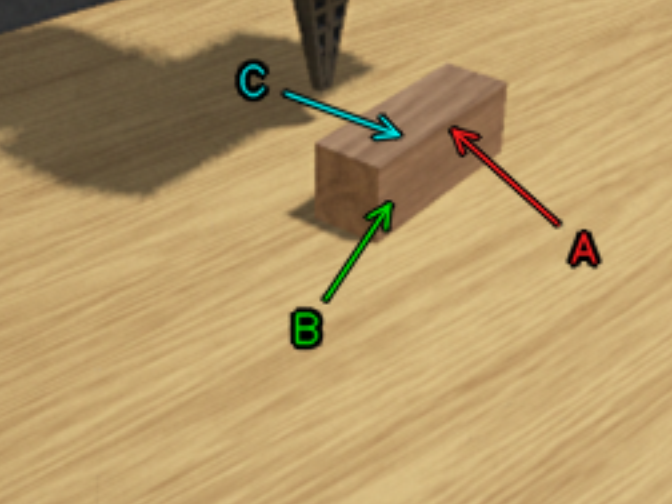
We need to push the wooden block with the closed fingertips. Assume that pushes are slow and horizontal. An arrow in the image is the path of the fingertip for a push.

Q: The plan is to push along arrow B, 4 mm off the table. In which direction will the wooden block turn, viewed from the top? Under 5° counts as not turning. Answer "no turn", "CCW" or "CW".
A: no turn
